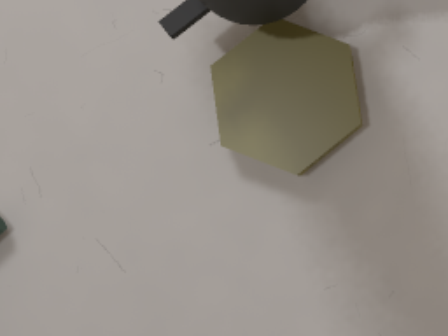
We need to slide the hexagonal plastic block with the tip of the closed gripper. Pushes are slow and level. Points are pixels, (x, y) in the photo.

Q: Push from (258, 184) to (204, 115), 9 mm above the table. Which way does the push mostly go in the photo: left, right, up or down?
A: up

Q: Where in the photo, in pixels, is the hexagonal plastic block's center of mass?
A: (287, 96)

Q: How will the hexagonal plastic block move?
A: It slides, and turns clockwise by about 25° (seen from above).
